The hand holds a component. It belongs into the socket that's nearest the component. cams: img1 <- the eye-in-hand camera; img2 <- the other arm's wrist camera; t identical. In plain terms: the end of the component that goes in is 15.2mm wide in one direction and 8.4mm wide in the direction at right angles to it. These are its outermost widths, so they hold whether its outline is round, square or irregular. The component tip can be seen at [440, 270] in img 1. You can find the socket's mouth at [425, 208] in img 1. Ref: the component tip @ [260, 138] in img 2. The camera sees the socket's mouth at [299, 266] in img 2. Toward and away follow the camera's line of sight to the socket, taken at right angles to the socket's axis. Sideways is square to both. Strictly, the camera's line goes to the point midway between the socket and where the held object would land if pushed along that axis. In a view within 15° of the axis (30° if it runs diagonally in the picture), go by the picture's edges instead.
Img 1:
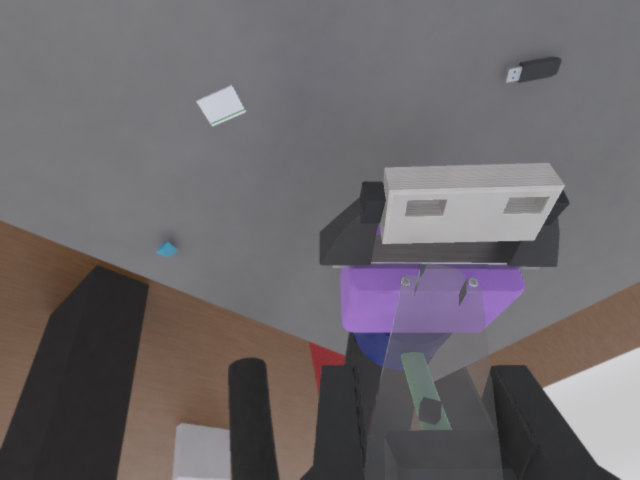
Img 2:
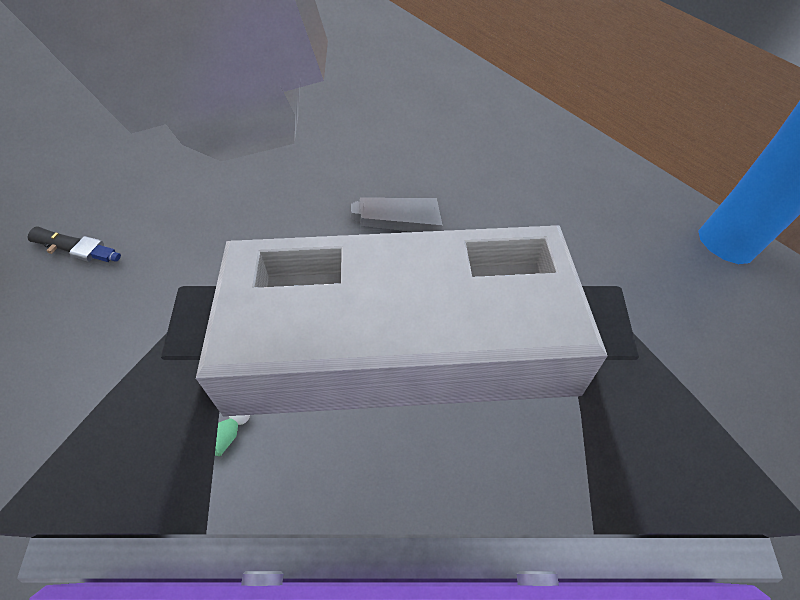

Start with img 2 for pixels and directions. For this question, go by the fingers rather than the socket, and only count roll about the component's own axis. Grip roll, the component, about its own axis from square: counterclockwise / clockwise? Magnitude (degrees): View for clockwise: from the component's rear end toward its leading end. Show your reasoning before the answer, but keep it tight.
Across its leading end, its midline runs from [225, 147] to [296, 129]
Square in the fingers, that would run from [225, 147] to [296, 129]
So it's rolled about 0°
Answer: 0°

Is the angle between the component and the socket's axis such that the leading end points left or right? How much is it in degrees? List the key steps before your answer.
Leading end at [260, 138]
10 mm back along its center line: [218, 69]
If it were straight, that would be at [240, 63]
The difference has a component of 22.5 px left
At about 8.8 px/mm, that's 22.5 / 8.8 = 2.6 mm
Its rear end leans asin(2.6 / 10) = 15° that way, so its leading end points right
Answer: 15° right

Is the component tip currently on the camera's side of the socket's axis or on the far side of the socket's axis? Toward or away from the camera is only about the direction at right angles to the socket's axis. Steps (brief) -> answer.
Img 2: leading end at [260, 138], socket at [299, 266]
Img 1: leading end at [440, 270], socket at [425, 208]
Let g be the gap along the axis, d the offset away from img 2's camera, and s the offset to the right in img 2
s ≈ -0.7 mm
In img 2 it looks 17.6 mm out along the axis: 0.68 g + 0.73 d = 17.6
In img 1 it looks 22.3 mm out along the axis: 0.7 g - 0.71 d + 0.07 s = 22.3
Solving: g = 29.0 mm, d = -2.9 mm
Answer: Camera's side

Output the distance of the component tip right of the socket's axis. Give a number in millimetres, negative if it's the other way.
-0.7

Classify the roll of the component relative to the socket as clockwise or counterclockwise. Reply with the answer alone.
Clockwise
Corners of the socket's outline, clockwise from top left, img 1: [407, 200], [447, 199], [443, 216], [404, 217]
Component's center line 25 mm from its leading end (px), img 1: [436, 334]
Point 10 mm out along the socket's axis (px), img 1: [430, 226]
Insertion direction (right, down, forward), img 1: [0.00, -0.73, 0.68]
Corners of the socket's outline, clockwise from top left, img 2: [259, 250], [341, 247], [340, 282], [253, 286]
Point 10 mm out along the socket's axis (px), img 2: [288, 226]
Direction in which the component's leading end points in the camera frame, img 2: [0.26, 0.54, 0.80]
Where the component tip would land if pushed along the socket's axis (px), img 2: [298, 278]
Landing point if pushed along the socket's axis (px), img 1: [424, 214]
